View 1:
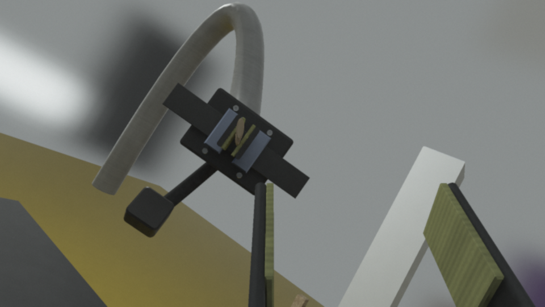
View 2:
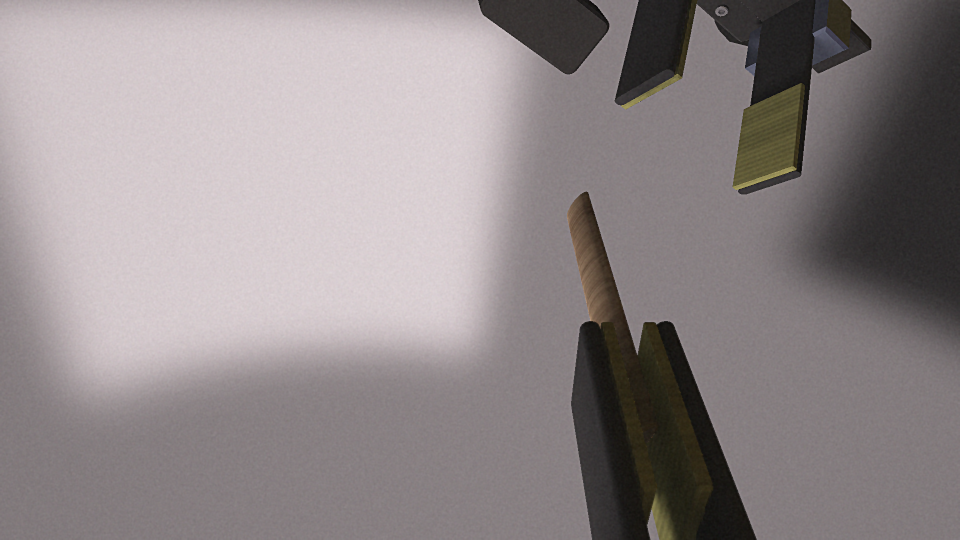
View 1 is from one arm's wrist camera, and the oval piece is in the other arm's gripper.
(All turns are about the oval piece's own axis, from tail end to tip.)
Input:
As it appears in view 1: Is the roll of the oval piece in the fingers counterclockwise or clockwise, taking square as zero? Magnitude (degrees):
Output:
counterclockwise, 29°
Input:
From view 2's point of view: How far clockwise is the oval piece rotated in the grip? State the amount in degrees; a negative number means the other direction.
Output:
29
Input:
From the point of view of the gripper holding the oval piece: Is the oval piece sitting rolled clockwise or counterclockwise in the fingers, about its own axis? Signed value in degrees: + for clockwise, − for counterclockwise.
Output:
29
